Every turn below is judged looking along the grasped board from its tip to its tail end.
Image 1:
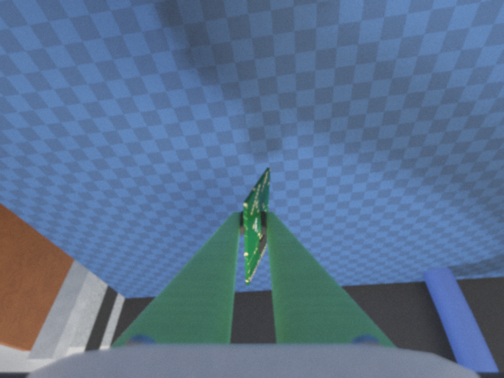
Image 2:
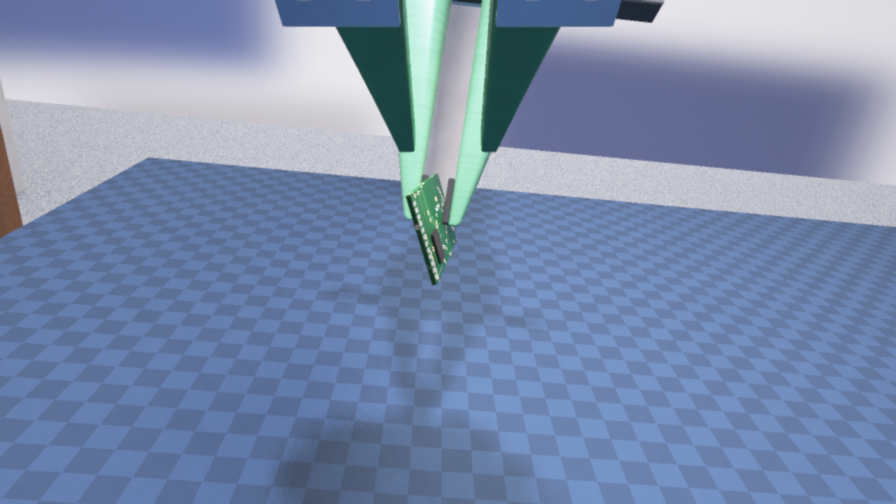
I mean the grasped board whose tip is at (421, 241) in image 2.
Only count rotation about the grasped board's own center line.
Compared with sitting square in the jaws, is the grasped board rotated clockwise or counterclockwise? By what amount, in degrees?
counterclockwise, 22.9°
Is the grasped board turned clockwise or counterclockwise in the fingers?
counterclockwise
